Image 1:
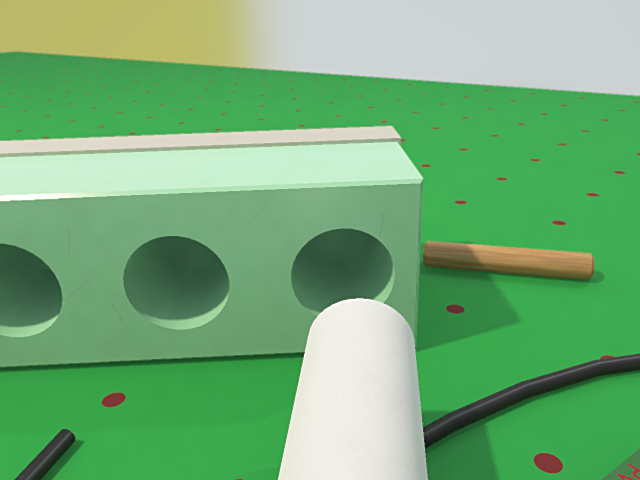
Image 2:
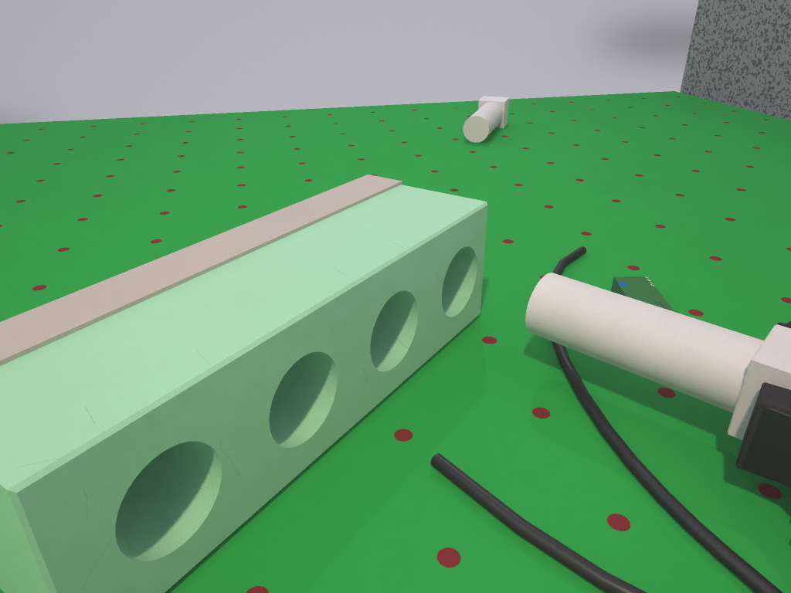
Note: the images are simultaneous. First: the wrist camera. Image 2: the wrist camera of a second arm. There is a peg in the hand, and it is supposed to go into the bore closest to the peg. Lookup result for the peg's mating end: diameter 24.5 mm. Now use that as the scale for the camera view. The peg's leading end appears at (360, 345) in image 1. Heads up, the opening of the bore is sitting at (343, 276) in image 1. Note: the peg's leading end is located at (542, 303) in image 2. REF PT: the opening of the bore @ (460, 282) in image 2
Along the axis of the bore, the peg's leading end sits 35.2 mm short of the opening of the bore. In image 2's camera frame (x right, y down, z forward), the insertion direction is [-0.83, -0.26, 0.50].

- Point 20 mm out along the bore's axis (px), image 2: (504, 294)
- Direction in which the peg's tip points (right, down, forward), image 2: [-0.74, -0.31, 0.59]
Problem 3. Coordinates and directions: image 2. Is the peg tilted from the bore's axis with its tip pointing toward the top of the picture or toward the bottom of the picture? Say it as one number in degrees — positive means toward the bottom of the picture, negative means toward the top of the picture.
-4.0
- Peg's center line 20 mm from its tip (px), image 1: (357, 402)
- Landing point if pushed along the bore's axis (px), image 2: (461, 280)
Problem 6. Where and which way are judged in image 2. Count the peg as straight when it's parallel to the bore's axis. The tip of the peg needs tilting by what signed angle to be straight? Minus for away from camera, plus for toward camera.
+6.8°
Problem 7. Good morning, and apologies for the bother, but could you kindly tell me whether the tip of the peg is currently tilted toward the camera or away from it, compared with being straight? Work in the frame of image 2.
Away
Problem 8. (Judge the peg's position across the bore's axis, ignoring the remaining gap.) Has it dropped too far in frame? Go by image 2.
No
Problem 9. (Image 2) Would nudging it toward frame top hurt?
Yes
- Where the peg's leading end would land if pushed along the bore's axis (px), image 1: (347, 276)
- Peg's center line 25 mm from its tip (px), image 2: (604, 325)
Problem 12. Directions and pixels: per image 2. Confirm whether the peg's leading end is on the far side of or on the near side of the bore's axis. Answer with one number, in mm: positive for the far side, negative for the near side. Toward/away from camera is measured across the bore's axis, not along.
1
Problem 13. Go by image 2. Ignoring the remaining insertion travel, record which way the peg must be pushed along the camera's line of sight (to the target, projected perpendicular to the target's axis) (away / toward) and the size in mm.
Toward, 1 mm
